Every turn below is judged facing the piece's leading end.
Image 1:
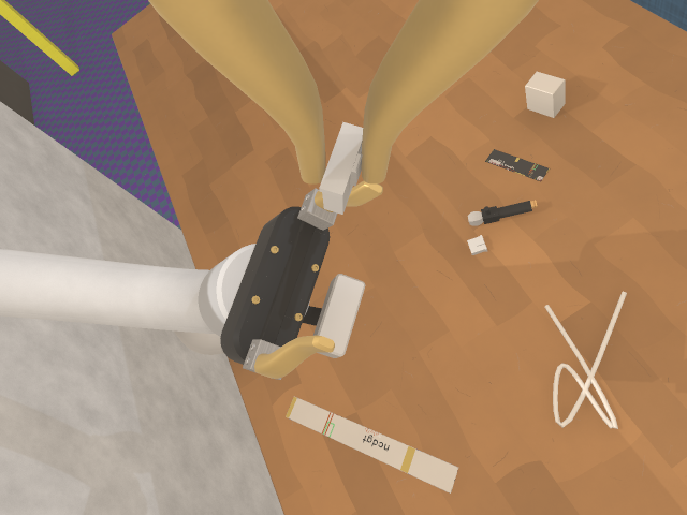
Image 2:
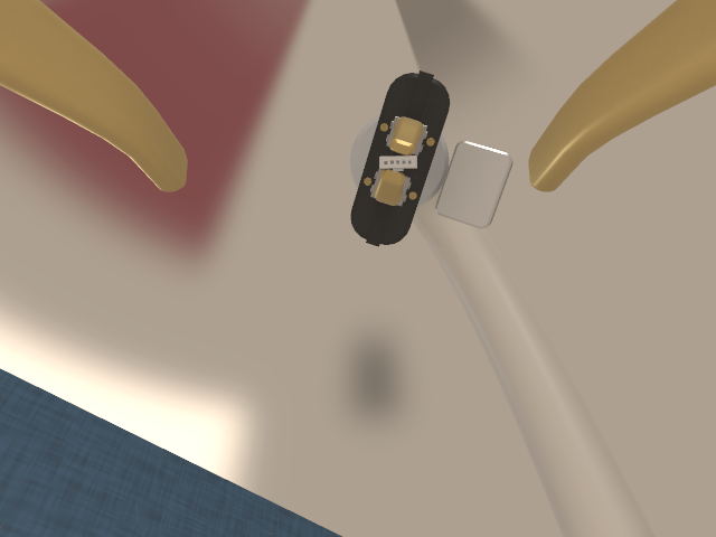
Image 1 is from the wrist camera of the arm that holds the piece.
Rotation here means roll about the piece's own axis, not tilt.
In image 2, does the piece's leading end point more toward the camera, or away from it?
Toward
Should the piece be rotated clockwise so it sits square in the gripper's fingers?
Yes
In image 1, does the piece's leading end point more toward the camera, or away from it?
Away
